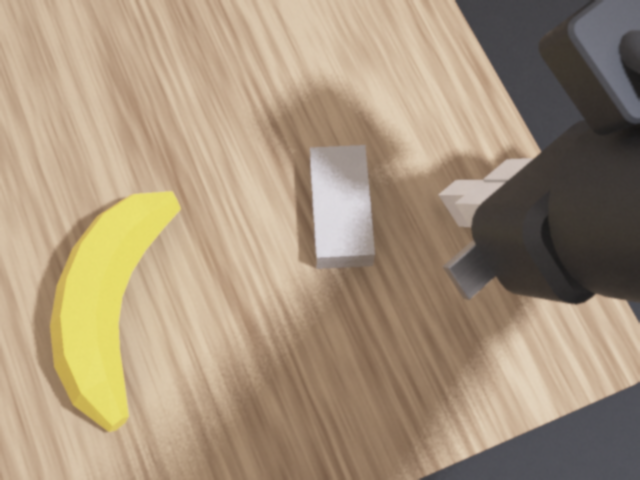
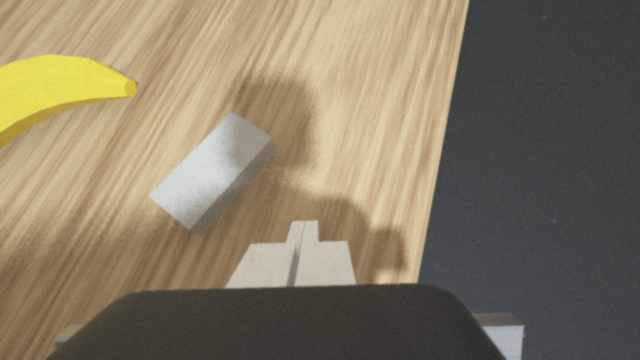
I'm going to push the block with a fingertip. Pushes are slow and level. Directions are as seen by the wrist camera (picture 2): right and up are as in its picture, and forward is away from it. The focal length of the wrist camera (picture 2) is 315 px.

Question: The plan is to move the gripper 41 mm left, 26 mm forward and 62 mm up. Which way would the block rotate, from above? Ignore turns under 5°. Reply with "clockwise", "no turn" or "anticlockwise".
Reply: anticlockwise
